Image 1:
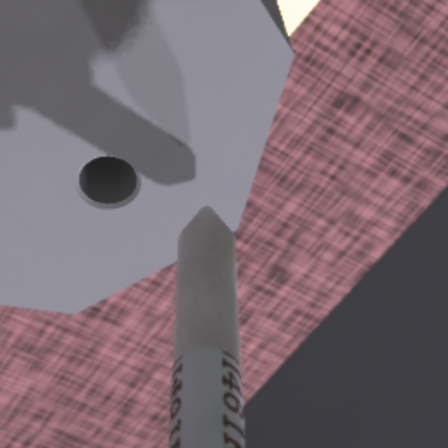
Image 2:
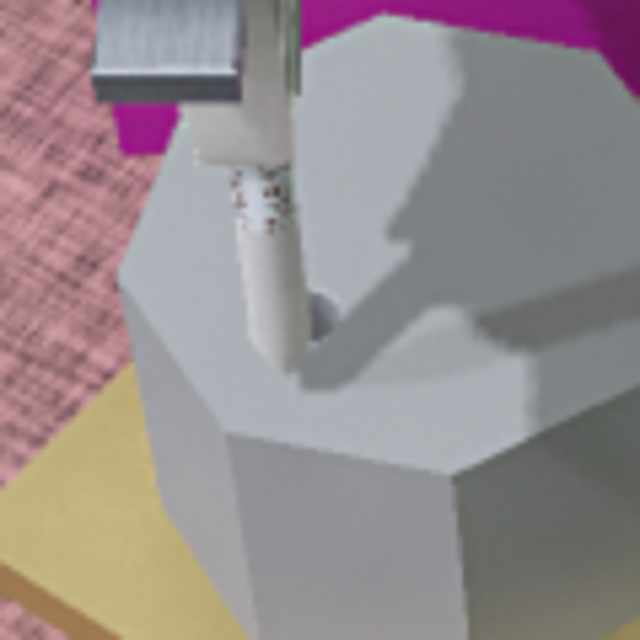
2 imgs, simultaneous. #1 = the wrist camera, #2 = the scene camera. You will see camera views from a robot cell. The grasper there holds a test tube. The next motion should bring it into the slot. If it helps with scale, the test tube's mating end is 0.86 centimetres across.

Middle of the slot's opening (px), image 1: [107, 182]
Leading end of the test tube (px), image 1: [206, 211]
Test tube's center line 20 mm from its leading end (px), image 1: [206, 299]
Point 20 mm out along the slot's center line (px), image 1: [104, 264]
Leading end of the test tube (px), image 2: [286, 370]
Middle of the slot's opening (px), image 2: [306, 314]
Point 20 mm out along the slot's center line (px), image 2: [294, 227]
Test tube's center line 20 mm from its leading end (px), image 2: [274, 275]
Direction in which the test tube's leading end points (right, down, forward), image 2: [0.02, 0.61, 0.79]
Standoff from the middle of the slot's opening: 6.8 mm
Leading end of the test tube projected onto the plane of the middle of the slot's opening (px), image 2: [291, 399]
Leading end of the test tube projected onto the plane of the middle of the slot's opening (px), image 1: [203, 186]
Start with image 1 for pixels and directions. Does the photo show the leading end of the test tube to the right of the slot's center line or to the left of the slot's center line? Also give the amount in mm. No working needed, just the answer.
15.3 mm right
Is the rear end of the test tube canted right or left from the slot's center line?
Left
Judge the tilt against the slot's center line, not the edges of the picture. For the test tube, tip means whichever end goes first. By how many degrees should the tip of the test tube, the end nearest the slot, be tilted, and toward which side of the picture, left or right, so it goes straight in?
4° to the left
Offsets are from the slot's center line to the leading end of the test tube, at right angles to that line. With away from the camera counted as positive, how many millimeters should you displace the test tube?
-1.4 mm
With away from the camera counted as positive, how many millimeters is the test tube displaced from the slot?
1.4 mm
